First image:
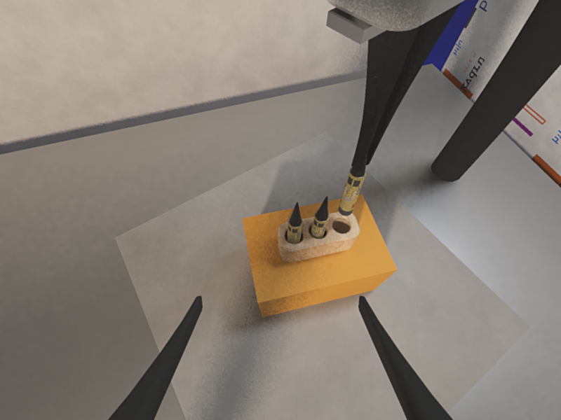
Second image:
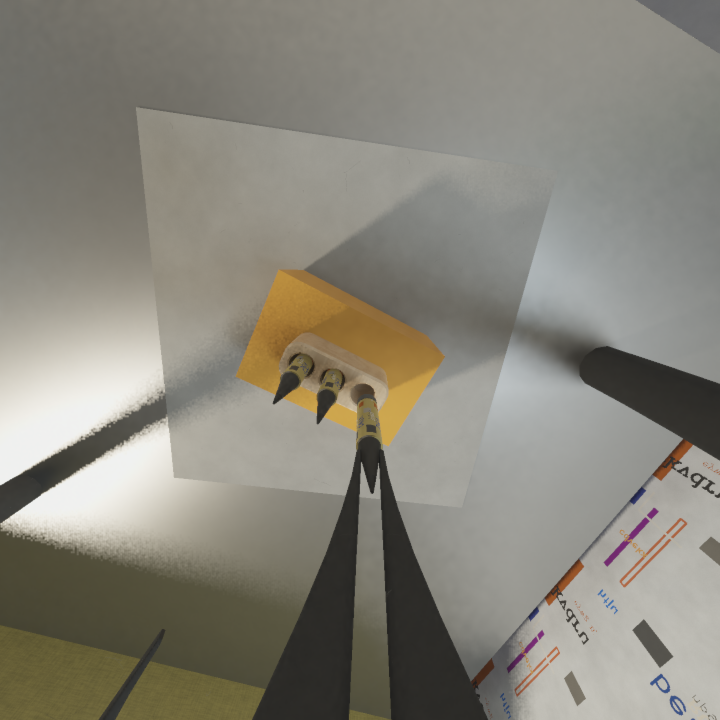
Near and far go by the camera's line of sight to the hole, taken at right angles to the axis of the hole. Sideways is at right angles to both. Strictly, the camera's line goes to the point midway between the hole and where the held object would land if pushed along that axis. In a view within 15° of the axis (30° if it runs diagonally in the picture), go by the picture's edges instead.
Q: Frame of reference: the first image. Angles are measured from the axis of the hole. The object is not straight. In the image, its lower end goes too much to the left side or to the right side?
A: right

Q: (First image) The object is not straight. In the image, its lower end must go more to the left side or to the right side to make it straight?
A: left

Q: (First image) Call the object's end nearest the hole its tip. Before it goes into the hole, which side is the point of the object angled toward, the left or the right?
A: It's angled toward the right.

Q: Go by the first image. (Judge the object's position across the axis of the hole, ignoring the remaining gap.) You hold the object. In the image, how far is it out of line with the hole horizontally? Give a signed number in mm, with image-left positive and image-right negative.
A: +2.4 mm

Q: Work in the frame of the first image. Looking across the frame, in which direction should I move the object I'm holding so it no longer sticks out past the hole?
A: To the right.

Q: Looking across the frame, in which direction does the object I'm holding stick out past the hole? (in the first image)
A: To the left.

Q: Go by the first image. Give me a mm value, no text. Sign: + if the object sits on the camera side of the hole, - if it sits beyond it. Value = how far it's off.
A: -5.2

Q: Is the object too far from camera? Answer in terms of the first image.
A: Yes

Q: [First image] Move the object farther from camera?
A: No

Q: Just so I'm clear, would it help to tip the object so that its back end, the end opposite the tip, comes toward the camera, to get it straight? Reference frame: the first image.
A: Yes

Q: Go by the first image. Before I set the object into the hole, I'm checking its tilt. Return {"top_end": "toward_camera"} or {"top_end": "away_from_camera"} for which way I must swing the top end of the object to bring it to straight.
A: {"top_end": "toward_camera"}
